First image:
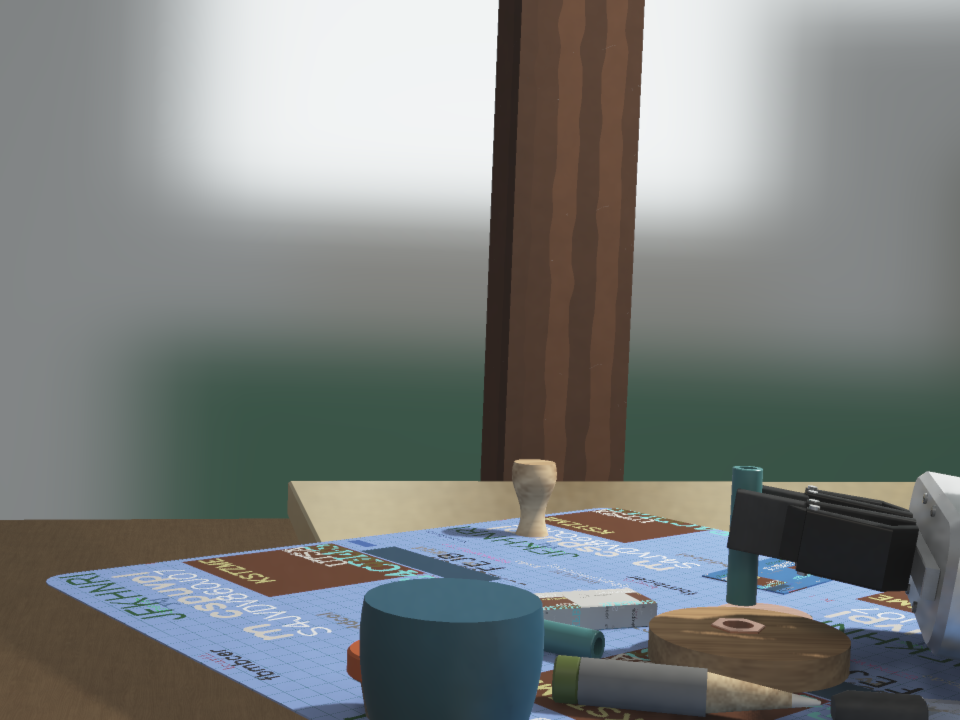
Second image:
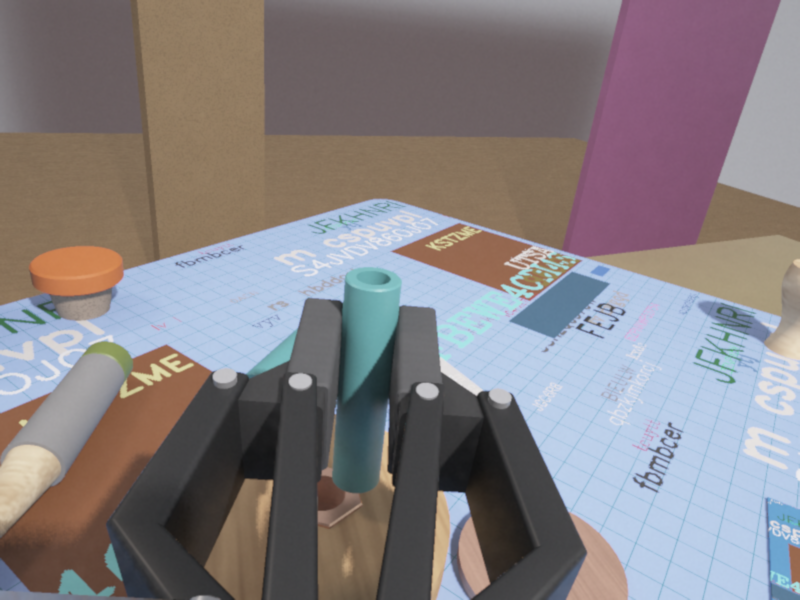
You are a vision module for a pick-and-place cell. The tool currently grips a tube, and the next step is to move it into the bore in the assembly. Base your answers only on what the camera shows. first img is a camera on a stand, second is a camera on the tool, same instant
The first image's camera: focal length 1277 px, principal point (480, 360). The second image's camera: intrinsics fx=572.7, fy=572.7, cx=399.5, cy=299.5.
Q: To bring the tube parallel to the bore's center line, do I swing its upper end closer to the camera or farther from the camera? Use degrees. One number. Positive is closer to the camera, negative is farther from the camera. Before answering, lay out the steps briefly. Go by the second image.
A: If it were straight, the tube would be seen about 47° from end-on
It's seen about 47° from end-on
Its upper end leans 47 - 47 = 0°
So: 0
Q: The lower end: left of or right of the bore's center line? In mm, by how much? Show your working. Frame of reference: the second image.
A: Lower end at (356, 475), bore at (321, 492)
Gap along the axis ≈ 7.9 mm
Pushed straight in, it lands at (354, 496)
Its miss has a component of 32.5 px right
Scale that way ≈ 3.41 px/mm
Offset = 32.5 / 3.41 = 9.5 mm
So: right, 9.5 mm
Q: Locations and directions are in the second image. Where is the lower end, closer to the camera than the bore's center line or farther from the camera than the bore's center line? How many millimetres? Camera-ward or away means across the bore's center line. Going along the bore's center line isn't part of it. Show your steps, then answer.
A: The second image: lower end at (356, 475), bore at (321, 492)
The first image: lower end at (741, 602), bore at (738, 624)
Let g be the gap along the axis, d the offset away from the second image's camera, and s the offset to the right in the second image
s ≈ 9.5 mm
In the second image it looks 4.8 mm out along the axis: 0.71 g + 0.71 d - 0.03 s = 4.8
In the first image it looks 0.8 mm across the axis (right is positive): -1.0 d - 0.01 s = 0.8
Solving: g = 8.1 mm, d = -0.9 mm
So: closer, 0.9 mm
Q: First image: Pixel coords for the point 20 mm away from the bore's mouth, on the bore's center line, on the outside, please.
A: (740, 581)
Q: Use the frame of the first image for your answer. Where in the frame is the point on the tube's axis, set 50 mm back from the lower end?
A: (746, 495)
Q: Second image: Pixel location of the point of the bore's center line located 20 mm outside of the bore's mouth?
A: (324, 439)
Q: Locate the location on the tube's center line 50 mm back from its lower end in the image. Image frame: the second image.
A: (369, 323)
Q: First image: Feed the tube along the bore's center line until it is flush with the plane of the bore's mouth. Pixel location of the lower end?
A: (740, 619)
